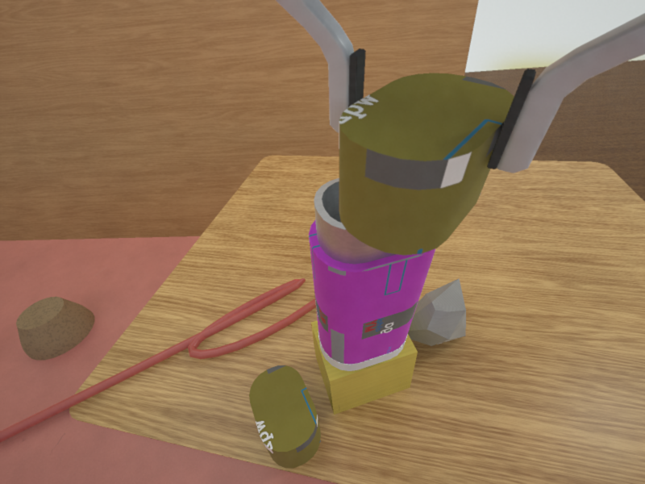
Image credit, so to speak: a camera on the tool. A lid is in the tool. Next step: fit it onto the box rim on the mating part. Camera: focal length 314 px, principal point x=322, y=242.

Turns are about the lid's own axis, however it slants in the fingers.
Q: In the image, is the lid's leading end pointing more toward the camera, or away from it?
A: away

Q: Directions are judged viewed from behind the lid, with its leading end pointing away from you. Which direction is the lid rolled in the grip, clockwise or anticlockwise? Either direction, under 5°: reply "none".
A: clockwise

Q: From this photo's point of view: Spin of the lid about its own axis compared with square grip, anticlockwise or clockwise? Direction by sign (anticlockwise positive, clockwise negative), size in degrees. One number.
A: -11

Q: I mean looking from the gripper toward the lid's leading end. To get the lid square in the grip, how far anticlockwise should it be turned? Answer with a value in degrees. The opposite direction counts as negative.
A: 11

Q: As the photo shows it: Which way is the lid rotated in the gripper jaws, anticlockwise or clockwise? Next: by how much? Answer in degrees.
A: 11° clockwise
